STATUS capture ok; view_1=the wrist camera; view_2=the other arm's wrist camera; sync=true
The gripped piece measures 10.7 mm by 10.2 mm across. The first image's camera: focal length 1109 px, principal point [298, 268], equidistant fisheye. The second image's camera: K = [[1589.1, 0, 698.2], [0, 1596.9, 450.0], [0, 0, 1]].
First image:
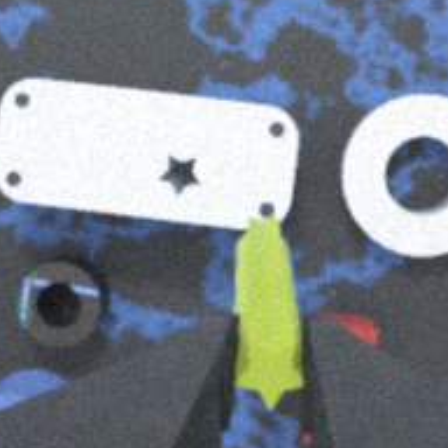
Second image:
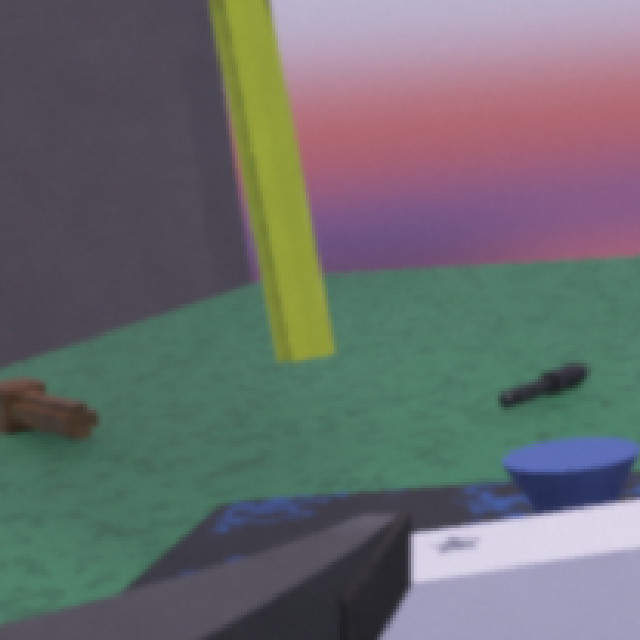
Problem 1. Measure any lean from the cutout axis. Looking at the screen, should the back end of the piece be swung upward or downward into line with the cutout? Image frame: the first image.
upward

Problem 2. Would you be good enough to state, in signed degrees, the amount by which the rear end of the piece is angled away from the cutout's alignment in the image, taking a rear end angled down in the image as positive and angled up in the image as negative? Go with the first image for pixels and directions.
+6°
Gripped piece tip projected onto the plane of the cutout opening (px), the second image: [334, 551]
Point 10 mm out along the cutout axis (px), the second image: [449, 493]
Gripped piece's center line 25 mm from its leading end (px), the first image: [263, 264]

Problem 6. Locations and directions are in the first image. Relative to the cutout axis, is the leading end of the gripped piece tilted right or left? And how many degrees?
2° left

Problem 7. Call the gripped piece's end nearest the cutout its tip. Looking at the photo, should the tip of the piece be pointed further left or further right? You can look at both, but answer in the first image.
It should be pointed further right.
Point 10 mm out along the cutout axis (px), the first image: [176, 177]
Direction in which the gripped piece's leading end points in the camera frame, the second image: [0.15, 0.98, 0.14]
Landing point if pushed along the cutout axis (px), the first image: [264, 218]

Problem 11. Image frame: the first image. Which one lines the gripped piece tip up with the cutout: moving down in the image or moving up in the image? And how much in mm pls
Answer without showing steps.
11 mm up

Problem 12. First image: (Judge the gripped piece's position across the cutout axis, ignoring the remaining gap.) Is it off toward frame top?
No
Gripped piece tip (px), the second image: [307, 358]
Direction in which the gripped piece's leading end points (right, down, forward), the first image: [-0.05, -0.25, 0.97]
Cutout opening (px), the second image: [455, 544]
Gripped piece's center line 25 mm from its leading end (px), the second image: [282, 222]
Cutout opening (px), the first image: [180, 174]

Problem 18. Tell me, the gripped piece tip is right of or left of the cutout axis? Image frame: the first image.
Right

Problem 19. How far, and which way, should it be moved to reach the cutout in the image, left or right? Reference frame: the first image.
21 mm left

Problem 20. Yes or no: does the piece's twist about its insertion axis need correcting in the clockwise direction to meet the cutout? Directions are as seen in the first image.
Yes
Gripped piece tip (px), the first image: [262, 235]
